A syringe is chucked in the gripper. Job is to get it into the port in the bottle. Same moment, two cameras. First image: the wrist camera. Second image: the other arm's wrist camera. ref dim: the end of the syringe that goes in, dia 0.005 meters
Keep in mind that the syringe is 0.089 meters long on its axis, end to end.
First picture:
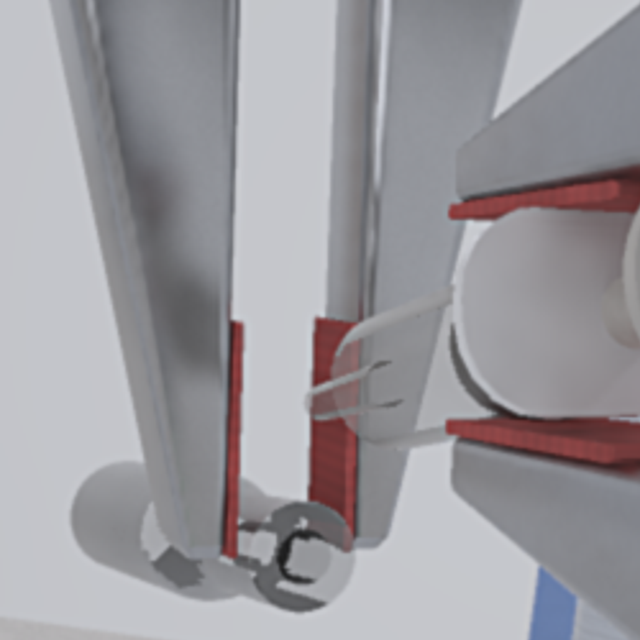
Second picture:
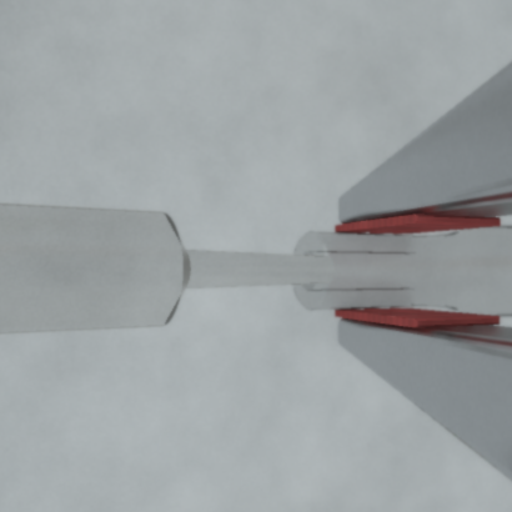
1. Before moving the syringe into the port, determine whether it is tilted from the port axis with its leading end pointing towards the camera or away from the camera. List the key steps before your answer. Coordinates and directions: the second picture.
If it were straight, the syringe would be seen about 61° from end-on
It's seen about 56° from end-on
Its tail end leans 61 - 56 = 5° towards the camera, so its leading end points away from the camera
Answer: away
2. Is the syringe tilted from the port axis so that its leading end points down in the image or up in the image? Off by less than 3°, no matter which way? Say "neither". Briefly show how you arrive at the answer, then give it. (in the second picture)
Leading end at (326, 269)
30 mm back along its center line: (114, 268)
If it were straight, that would be at (108, 269)
The difference has a component of 0.1 px up in the image
At about 8.4 px/mm, that's 0.1 / 8.4 = 0.0 mm
Its tail end leans asin(0.0 / 30) = 0° that way
Answer: neither
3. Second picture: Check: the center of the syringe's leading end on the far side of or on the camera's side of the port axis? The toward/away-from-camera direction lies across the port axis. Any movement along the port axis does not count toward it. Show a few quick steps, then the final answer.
The second picture: leading end at (326, 269), port at (308, 270)
The first picture: leading end at (320, 403), port at (304, 557)
Let g be the gap along the axis, d the offset away from the second picture's camera, and s the offset downward in the second picture
s ≈ -0.2 mm
In the second picture it looks -2.6 mm out along the axis: 0.88 g + 0.47 d = -2.6
In the first picture it looks -17.5 mm across the axis (down is positive): 0.96 d - 0.27 s = -17.5
Solving: g = 6.8 mm, d = -18.3 mm
Answer: camera's side
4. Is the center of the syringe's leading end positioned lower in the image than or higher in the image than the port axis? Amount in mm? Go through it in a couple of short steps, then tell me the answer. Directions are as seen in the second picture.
Leading end at (326, 269), port at (308, 270)
Gap along the axis ≈ 6.7 mm
Pushed straight in, it lands at (366, 269)
Its miss has a component of 1.2 px up in the image
Scale that way ≈ 6.35 px/mm
Offset = 1.2 / 6.35 = 0.2 mm
Answer: higher, 0.2 mm
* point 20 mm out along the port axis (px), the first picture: (362, 570)
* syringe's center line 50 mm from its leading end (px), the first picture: (501, 350)
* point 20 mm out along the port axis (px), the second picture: (191, 270)
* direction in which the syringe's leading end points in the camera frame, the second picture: [0.77, 0.00, 0.64]
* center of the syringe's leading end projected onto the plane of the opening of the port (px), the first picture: (302, 404)
